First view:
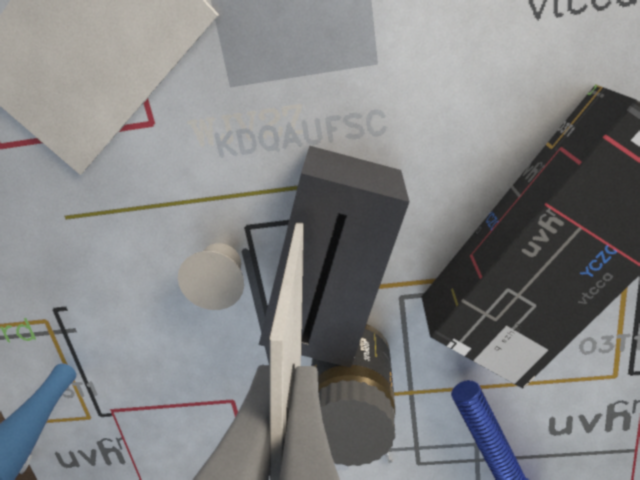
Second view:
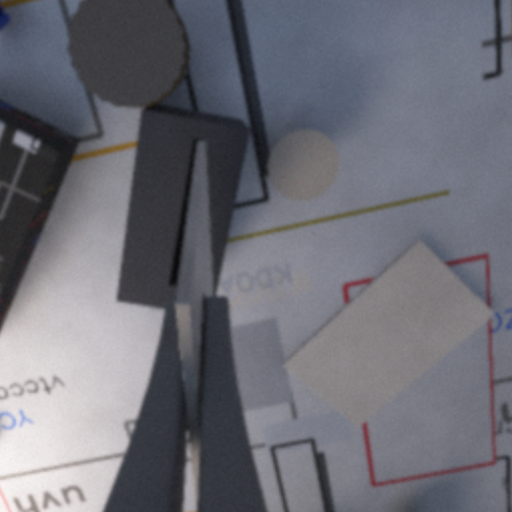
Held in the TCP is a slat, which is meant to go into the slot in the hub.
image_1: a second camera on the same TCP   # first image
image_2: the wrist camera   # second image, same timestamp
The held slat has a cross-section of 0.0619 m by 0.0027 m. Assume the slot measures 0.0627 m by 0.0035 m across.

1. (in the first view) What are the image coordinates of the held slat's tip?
(298, 300)
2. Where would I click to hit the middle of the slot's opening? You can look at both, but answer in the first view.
(322, 282)
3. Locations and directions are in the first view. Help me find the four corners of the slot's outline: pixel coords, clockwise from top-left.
(338, 213), (346, 215), (308, 344), (300, 342)
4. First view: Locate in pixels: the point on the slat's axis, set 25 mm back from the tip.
(294, 327)
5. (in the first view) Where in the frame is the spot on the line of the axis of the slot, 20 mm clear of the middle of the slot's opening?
(319, 309)
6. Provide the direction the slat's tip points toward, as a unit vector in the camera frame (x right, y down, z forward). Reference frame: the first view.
[0.01, -0.28, 0.96]
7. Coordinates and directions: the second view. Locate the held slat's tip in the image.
(206, 219)
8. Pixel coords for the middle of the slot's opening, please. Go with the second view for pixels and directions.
(184, 215)
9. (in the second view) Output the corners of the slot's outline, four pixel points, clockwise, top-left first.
(193, 137), (202, 139), (176, 286), (168, 285)
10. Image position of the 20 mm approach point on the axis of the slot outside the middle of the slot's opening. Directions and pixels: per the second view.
(183, 231)
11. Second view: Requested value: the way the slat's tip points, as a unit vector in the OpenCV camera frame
[0.02, -0.49, 0.87]
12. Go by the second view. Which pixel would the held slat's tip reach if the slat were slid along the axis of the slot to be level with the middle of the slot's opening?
(205, 211)
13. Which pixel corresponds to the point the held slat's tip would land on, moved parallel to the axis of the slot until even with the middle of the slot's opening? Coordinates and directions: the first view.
(301, 285)
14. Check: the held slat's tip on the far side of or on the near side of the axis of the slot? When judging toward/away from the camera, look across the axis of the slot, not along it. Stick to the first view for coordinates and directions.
Far side
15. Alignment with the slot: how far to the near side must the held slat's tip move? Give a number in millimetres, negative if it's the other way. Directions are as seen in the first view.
2.5
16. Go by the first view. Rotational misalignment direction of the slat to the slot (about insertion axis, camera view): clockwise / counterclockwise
counterclockwise
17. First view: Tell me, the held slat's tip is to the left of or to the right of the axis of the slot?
Left
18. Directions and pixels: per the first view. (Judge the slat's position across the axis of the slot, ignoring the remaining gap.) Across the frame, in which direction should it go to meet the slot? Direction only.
right
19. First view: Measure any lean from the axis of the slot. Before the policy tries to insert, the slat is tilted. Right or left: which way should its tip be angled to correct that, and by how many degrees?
Right, 2 degrees
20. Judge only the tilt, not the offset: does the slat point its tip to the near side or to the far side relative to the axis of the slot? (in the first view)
Far side
